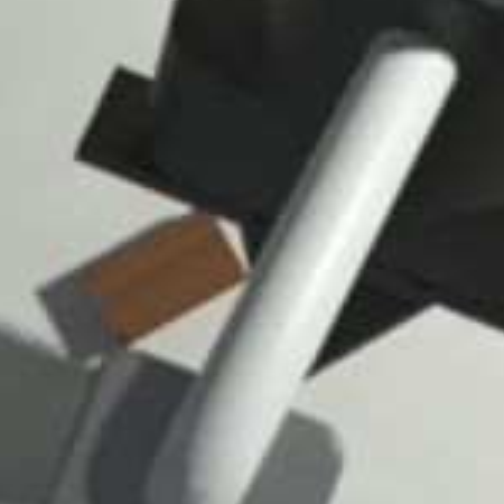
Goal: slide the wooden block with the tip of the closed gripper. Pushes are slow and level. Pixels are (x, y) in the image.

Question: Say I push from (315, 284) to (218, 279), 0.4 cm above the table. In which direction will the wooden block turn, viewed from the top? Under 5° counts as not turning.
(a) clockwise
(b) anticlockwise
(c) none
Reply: c
